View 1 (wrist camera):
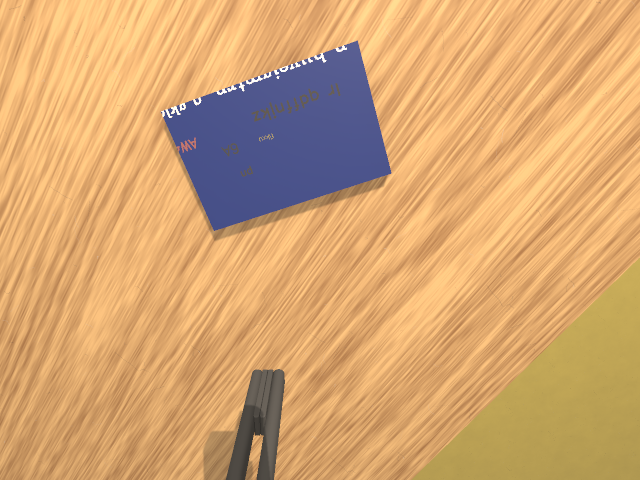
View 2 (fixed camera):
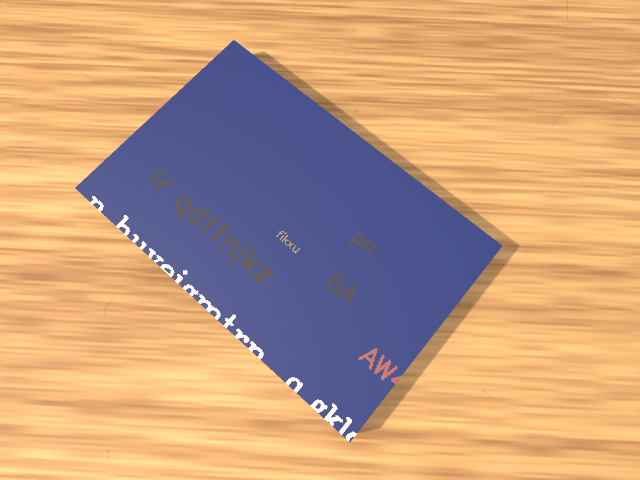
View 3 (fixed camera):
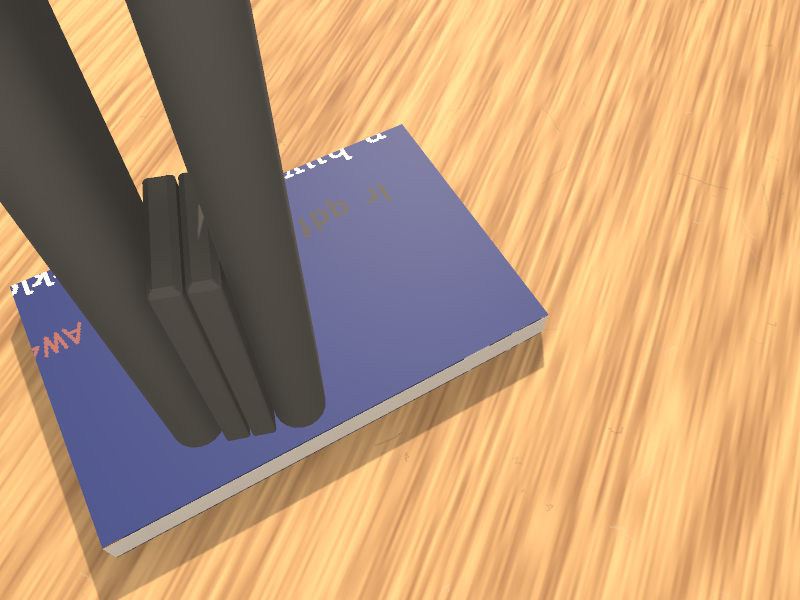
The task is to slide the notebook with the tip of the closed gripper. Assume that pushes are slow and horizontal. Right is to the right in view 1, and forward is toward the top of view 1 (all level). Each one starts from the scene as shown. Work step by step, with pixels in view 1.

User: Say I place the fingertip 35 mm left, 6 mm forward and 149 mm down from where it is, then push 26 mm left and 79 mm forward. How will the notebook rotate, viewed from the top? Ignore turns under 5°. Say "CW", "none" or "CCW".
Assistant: Center of mass: (280, 143)
Path: (248, 251) to (209, 158)
Looking along the push, its line passes 57 mm left of the center of mass.
Pushing on the left turns it clockwise.
Answer: CW

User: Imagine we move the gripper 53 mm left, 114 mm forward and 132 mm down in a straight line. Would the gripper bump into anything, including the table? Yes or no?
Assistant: Path of the gripper's tip: (268, 377) to (209, 118)
Height above the table: 155 mm to 23 mm
Nothing is in the way.
Answer: No

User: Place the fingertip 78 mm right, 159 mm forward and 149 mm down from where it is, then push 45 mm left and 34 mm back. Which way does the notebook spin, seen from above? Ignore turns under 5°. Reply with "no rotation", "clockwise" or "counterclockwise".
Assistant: Center of mass: (280, 143)
Path: (391, 52) to (329, 103)
The line of the push goes through the center of mass.
That leaves almost no lever to turn it.
Answer: no rotation
